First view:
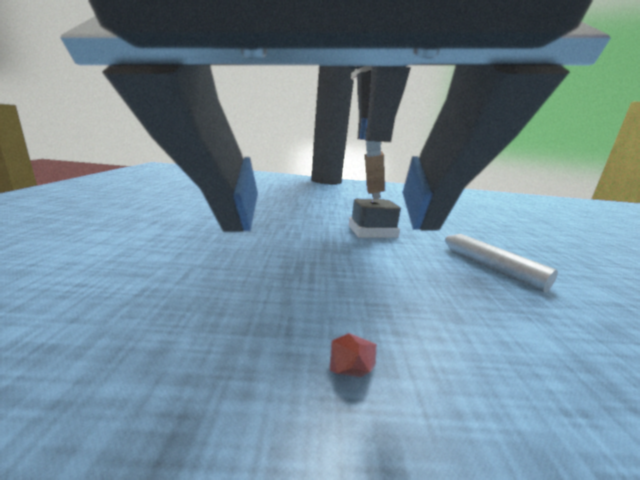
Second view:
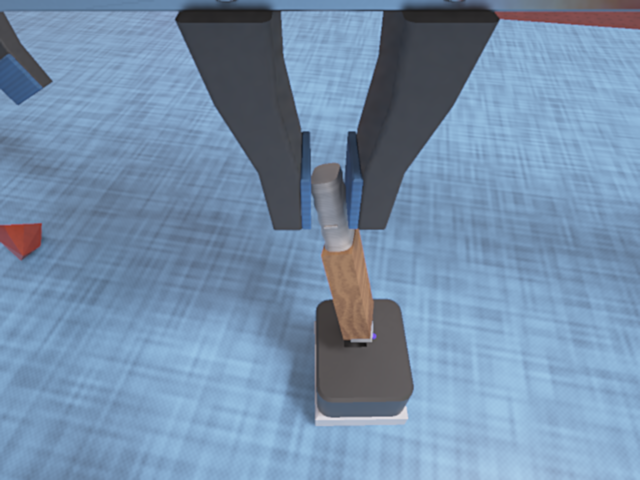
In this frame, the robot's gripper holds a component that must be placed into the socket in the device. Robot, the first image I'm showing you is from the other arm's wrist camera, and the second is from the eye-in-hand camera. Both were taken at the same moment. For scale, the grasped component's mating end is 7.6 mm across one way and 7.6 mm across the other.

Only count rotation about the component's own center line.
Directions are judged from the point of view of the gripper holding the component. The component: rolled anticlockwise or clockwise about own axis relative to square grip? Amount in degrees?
11° clockwise
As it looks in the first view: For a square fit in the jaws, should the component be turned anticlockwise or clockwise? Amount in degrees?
11° anticlockwise
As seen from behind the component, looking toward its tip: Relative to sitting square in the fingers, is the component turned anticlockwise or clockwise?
clockwise
